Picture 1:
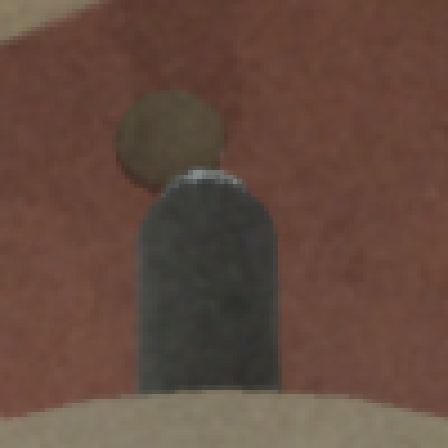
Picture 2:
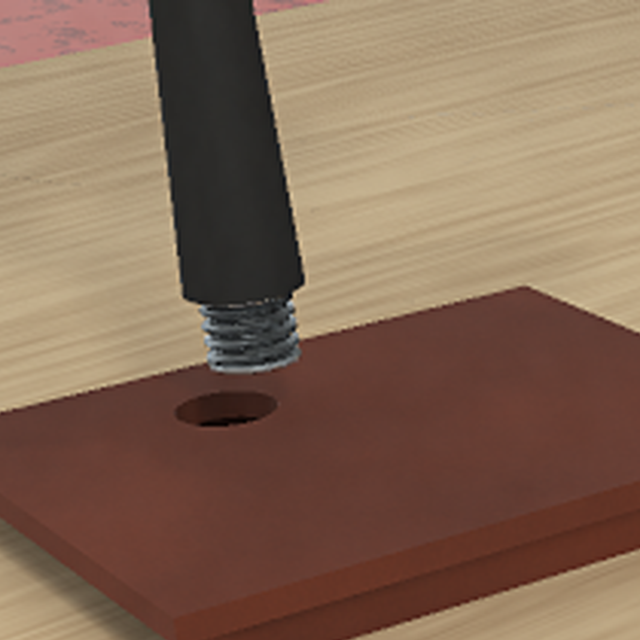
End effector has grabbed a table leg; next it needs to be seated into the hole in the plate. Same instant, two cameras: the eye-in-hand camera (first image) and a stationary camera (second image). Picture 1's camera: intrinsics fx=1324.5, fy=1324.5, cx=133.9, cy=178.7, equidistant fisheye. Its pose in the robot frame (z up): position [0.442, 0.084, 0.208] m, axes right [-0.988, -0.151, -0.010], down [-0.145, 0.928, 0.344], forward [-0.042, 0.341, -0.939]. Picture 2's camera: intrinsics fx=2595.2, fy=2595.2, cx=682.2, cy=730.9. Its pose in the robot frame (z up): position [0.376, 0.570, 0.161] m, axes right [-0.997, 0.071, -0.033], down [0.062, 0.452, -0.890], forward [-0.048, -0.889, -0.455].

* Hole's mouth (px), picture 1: (170, 143)
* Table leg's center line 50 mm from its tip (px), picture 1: (208, 364)
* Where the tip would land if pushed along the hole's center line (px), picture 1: (203, 192)
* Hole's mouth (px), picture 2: (226, 408)
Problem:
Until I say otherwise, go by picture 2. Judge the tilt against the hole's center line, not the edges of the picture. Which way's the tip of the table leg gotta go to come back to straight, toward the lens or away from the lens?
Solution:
Away
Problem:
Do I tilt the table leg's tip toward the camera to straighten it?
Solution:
No.
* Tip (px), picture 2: (255, 361)
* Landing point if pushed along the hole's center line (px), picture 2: (261, 420)
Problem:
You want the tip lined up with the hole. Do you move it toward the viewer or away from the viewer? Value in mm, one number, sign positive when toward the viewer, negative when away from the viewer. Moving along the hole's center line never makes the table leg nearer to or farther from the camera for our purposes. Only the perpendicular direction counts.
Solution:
-7.8
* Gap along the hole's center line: 10.5 mm
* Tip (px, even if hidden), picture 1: (206, 216)
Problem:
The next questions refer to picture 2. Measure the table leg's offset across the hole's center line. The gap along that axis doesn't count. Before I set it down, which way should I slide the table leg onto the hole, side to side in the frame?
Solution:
Left
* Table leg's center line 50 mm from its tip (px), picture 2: (208, 55)
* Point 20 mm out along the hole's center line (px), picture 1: (172, 189)
